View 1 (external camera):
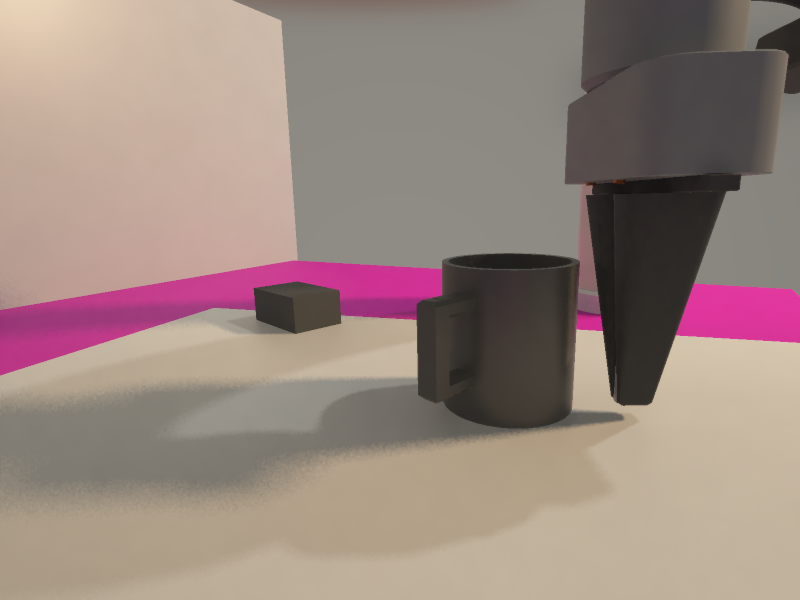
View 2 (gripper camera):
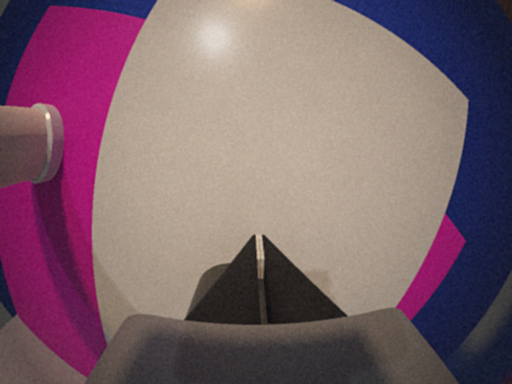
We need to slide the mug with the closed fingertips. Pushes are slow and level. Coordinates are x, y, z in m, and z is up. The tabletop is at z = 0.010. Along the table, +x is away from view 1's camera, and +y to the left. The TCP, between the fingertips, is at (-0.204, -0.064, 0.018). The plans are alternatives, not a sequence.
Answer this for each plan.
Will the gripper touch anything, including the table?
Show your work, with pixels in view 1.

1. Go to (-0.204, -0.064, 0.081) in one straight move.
Path of the gripper's tip: (630, 401) to (640, 279)
Height above the table: 0.008 m to 0.071 m
Nothing is in the way.
Answer: No

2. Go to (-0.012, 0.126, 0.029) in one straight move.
Path of the gripper's tip: (630, 401) to (318, 306)
Height above the table: 0.008 m to 0.019 m
After 0.012 m, a finger hits the mug at (573, 258).
Answer: Yes
